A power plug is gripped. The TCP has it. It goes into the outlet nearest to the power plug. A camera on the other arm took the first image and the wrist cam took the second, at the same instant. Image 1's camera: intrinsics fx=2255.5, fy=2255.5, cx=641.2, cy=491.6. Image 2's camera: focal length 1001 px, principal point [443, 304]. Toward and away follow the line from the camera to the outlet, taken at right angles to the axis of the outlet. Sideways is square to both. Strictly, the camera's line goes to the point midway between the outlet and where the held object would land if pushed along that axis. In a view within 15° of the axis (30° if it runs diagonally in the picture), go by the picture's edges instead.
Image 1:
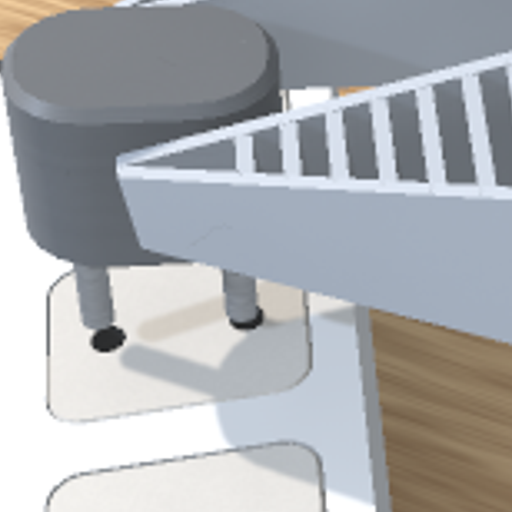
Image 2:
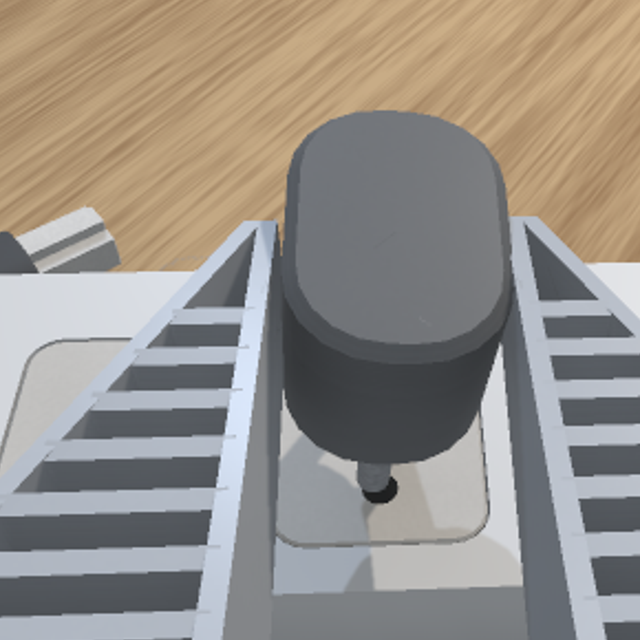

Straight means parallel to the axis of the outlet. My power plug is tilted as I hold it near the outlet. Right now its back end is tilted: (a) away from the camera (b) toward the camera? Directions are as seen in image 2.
b
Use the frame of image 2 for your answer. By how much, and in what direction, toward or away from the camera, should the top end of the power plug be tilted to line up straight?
8.0° away from the camera
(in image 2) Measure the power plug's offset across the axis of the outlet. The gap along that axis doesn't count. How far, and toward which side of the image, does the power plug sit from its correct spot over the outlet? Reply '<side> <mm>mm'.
left 1mm
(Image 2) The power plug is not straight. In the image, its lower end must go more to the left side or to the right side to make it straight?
right
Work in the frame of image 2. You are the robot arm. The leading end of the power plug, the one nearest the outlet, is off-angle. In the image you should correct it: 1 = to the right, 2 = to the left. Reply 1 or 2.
1
